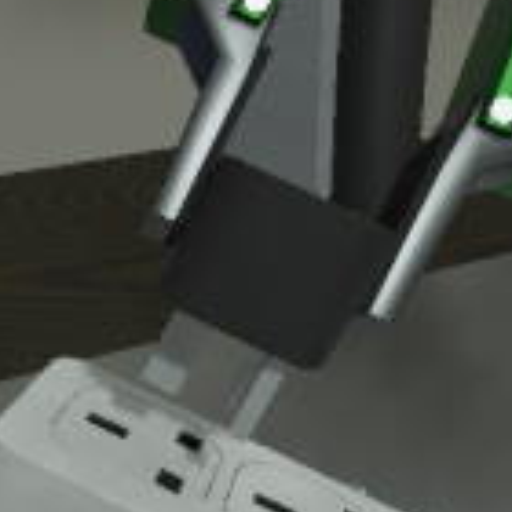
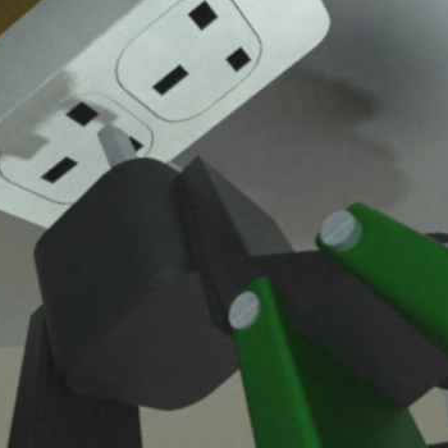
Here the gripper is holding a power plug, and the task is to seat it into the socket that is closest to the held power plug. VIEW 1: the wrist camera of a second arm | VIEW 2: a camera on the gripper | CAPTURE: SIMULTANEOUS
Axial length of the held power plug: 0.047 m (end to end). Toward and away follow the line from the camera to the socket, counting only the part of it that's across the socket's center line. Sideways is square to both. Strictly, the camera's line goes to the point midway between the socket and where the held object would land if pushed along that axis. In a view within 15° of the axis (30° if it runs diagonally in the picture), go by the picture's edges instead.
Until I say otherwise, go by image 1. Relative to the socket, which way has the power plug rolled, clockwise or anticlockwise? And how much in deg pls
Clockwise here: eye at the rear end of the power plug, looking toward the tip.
anticlockwise, 6°

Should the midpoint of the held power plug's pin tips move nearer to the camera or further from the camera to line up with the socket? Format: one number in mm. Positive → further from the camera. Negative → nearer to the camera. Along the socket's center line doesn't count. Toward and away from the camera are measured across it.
0.3

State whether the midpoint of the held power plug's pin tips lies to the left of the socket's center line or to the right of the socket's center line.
right

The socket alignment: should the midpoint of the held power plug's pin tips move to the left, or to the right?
left

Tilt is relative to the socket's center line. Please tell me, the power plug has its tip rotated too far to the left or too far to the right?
Too far to the left.

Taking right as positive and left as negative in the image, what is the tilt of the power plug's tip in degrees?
-2°

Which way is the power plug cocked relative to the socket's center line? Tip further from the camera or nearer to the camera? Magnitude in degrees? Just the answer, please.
nearer, 10°

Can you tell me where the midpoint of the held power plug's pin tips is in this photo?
(191, 401)

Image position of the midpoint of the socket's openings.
(139, 440)

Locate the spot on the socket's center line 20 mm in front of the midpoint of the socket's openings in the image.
(177, 361)

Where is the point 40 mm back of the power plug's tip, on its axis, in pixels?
(286, 224)

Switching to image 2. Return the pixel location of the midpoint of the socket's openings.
(80, 153)

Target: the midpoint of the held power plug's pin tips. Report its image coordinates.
(115, 177)

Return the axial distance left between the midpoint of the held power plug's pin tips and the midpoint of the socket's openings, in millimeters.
13.3 mm

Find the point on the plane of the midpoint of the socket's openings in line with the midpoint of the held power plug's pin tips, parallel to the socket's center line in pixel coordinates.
(98, 139)

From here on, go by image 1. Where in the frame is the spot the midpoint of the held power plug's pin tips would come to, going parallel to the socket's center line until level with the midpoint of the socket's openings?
(165, 453)

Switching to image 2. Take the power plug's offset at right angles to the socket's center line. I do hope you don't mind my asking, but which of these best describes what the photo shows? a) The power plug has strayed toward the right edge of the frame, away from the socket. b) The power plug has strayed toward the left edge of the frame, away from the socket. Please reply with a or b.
a

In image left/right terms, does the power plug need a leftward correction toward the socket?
Yes
